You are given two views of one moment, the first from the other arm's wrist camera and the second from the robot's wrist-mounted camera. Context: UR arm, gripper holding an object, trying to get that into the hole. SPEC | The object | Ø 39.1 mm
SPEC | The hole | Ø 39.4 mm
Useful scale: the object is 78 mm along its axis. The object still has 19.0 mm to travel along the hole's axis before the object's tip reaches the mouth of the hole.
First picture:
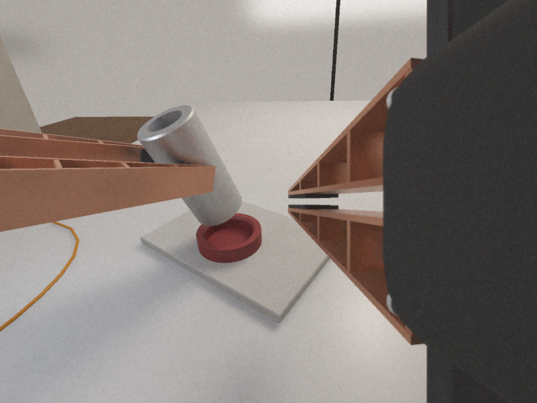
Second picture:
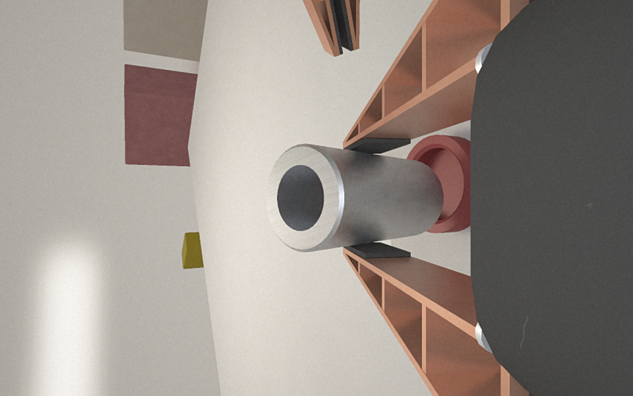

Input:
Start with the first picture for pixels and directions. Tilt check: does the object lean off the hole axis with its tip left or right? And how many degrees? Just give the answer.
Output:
19 degrees right
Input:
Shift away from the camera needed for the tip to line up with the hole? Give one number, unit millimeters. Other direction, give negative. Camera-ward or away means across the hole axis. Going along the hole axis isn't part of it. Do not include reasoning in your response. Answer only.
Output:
-5.7
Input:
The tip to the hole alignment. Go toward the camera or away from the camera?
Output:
toward
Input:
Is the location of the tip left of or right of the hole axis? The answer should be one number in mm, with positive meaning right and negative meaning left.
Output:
-5.1
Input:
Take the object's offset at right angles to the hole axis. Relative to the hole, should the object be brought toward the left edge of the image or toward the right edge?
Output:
It should be brought toward the right edge.
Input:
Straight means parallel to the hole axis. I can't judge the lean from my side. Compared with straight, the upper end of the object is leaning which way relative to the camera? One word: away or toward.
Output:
toward
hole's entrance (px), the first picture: x=228, y=229
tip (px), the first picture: x=219, y=207
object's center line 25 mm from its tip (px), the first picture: x=204, y=184
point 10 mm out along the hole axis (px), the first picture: x=227, y=219
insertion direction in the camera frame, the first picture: [0.04, 0.88, 0.48]
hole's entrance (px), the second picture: x=432, y=184
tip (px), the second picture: x=406, y=197
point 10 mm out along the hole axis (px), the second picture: x=418, y=183
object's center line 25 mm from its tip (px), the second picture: x=380, y=197
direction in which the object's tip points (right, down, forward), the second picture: [0.67, 0.00, 0.74]
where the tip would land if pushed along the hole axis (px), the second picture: x=434, y=197
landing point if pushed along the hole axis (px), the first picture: x=222, y=226
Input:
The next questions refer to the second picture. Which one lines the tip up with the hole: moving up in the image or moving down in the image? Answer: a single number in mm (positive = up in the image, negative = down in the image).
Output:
7.4
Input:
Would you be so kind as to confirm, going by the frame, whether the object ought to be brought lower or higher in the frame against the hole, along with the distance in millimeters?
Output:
Higher, 7.4 mm
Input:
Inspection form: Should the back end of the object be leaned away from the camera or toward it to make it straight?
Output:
The back end should be leaned 21° away from the camera.
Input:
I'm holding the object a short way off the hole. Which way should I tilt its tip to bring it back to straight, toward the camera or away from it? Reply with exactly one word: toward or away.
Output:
toward
